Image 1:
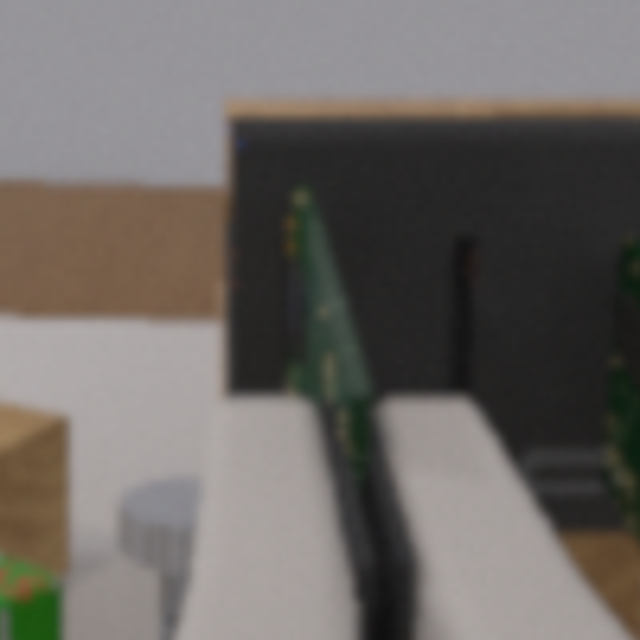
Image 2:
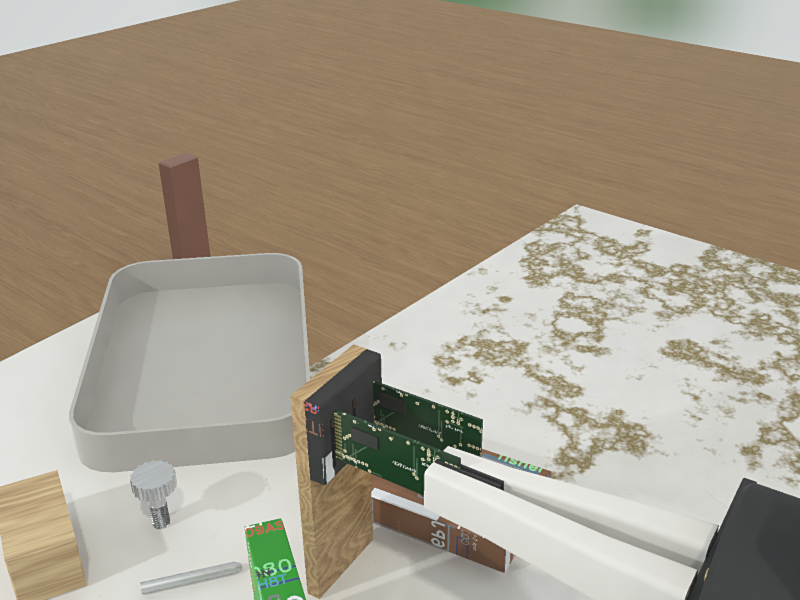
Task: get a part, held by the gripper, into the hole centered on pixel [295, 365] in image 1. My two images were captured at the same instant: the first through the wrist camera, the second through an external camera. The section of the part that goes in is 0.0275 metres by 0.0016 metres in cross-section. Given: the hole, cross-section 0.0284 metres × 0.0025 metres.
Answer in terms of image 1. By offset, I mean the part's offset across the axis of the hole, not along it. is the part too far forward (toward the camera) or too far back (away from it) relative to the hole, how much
too far forward, 6.1 mm

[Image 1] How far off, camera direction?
6.1 mm too close to the camera.

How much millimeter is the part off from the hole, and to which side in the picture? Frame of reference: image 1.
1.4 mm to the right

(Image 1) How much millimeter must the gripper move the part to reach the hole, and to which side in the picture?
1.4 mm to the left
